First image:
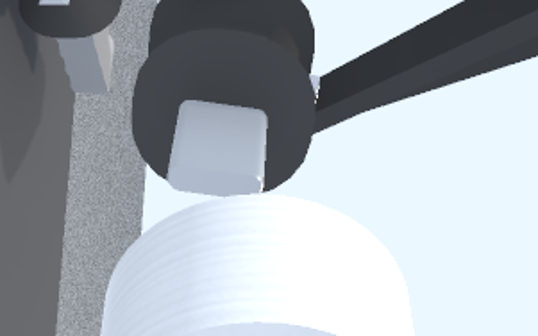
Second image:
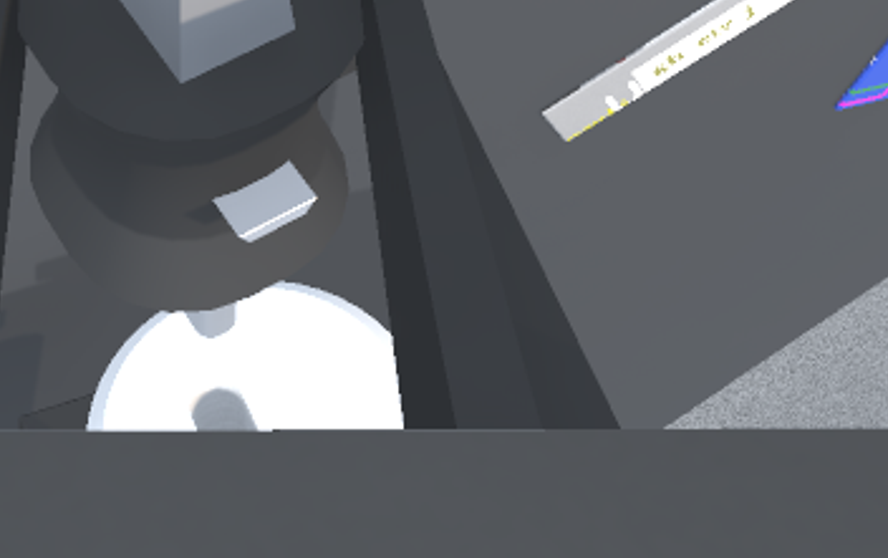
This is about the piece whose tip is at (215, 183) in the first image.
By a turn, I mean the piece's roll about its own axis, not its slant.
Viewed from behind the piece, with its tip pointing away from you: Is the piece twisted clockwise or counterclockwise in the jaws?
counterclockwise

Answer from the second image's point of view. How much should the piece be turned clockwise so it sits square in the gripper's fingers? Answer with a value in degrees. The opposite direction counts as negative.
30

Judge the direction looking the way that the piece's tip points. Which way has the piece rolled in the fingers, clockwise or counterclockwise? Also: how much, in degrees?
30° counterclockwise

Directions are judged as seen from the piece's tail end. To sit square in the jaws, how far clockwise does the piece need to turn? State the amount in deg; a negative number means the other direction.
30
